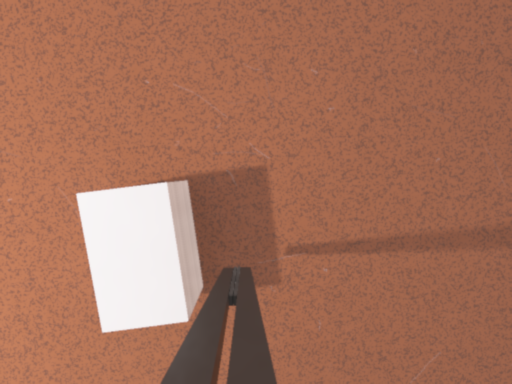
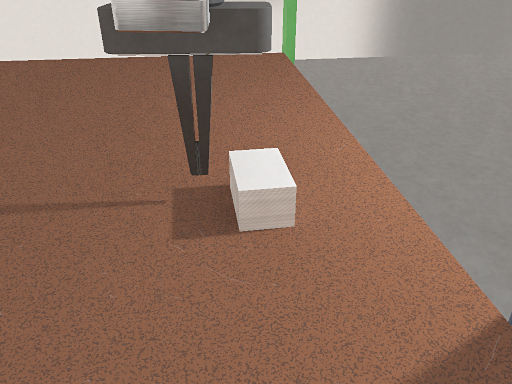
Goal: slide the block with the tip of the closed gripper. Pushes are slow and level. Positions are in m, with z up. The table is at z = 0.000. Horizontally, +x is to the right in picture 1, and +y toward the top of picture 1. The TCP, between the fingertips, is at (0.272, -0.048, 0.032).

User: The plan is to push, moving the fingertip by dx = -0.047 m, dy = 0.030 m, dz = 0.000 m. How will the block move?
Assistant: It slides, and turns counterclockwise by about 20° (seen from above).

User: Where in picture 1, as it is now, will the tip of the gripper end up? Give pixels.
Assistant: (167, 228)

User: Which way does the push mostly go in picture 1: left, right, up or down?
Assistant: left

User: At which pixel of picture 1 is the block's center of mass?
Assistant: (149, 247)

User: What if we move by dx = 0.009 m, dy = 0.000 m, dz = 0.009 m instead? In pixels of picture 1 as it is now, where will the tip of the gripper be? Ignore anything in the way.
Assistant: (249, 276)

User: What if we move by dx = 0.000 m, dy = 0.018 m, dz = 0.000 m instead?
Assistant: (237, 245)
